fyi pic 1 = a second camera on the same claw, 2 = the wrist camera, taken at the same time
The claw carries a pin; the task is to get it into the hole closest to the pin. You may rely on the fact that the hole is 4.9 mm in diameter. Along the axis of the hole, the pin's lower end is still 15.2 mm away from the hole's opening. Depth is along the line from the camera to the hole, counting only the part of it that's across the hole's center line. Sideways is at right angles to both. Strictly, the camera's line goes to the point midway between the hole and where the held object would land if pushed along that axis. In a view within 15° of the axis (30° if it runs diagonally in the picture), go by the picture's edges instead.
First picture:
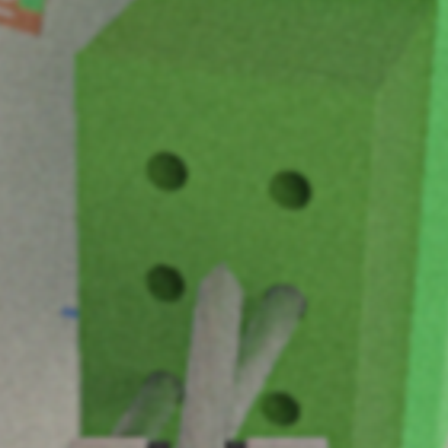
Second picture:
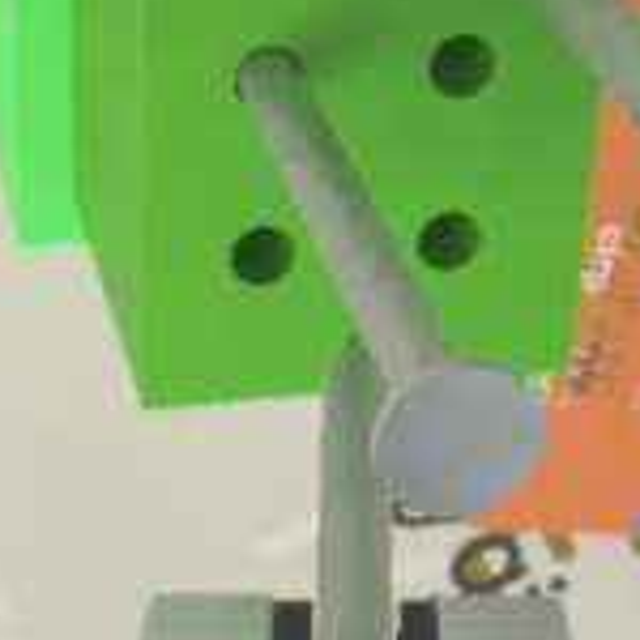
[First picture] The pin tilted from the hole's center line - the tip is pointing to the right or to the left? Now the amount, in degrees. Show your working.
Tip at (222, 264)
30 mm back along its center line: (206, 420)
If it were straight, that would be at (122, 415)
The difference has a component of 82.0 px to the right
At about 11.14 px/mm, that's 82.0 / 11.14 = 7.4 mm
Its tail end leans asin(7.4 / 30) = 14° that way, so its tip points to the left
=> 14 deg left
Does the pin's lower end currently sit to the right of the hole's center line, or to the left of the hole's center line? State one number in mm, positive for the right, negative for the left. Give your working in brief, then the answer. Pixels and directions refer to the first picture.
Tip at (222, 264), hole at (290, 190)
Gap along the axis ≈ 15.2 mm
Pushed straight in, it lands at (264, 202)
Its miss has a component of 26.7 px to the left
Scale that way ≈ 9.07 px/mm
Offset = 26.7 / 9.07 = 2.9 mm
=> -2.9
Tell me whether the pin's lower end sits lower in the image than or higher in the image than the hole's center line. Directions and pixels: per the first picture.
lower
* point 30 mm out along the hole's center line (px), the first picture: (206, 319)
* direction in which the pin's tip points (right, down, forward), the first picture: [0.00, -0.44, 0.90]
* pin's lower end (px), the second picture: (355, 335)
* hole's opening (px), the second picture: (262, 256)
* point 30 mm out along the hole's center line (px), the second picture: (368, 488)
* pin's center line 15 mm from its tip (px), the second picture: (355, 462)
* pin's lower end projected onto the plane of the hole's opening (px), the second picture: (302, 228)
